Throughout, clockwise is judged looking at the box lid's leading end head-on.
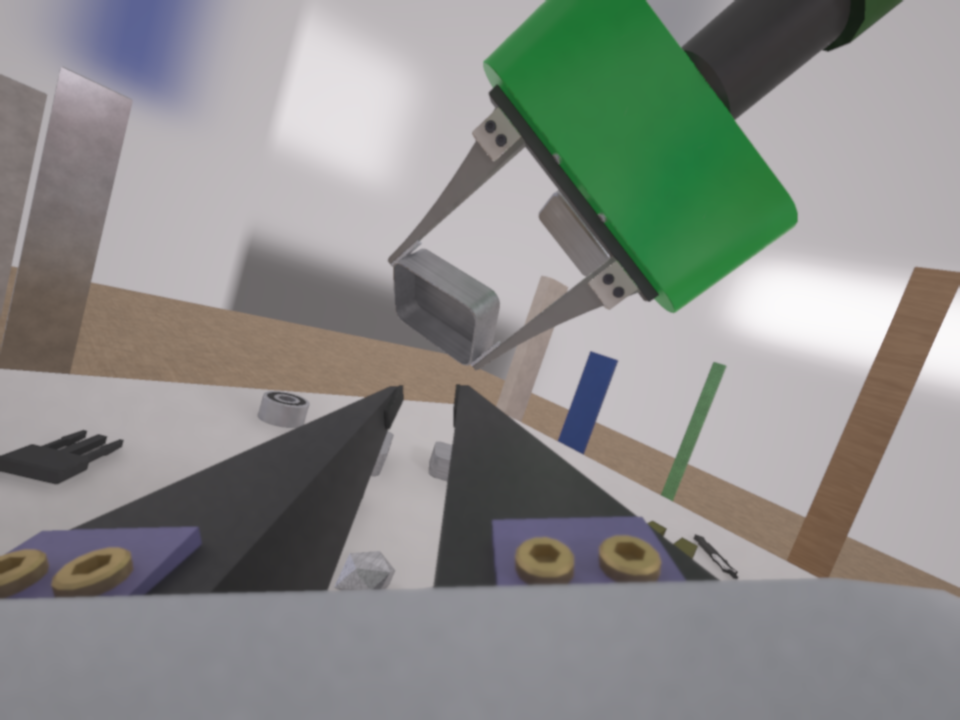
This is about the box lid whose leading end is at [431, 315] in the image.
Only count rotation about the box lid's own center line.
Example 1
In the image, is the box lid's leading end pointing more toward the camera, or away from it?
Toward
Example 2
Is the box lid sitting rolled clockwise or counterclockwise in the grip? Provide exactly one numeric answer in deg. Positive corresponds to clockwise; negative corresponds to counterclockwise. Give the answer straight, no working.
-28
